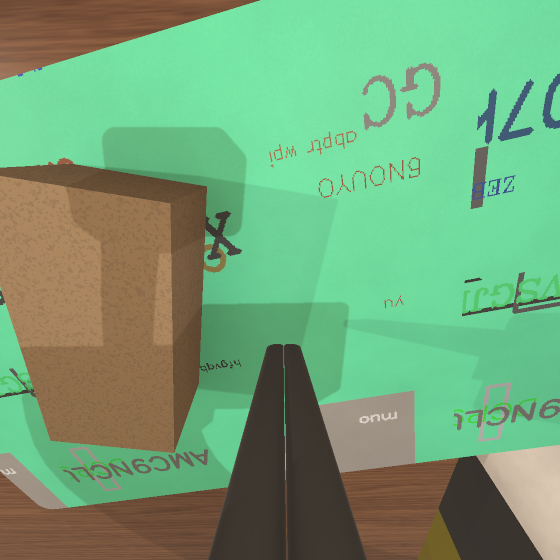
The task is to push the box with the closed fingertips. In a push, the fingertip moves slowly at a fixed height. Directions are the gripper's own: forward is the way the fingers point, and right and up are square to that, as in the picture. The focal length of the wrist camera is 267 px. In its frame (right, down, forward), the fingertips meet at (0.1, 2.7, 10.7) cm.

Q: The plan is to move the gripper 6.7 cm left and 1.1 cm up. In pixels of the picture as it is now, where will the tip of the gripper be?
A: (108, 327)

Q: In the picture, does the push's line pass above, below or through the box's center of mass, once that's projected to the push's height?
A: Through it

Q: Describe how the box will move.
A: It slides along with almost no turn.

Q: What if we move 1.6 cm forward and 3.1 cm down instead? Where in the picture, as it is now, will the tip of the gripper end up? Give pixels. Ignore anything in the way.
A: (284, 376)
